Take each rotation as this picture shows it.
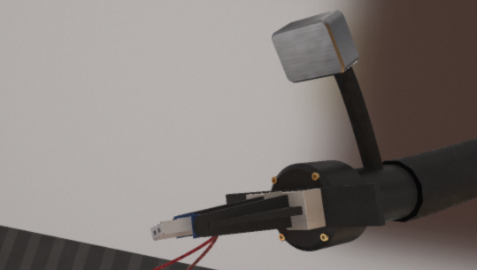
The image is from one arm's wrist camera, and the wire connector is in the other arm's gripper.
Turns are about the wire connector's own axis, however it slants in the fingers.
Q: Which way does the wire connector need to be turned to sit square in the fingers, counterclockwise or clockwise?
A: Clockwise
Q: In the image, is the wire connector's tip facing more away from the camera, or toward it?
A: Toward
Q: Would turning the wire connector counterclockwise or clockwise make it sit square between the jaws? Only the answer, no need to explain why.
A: Clockwise
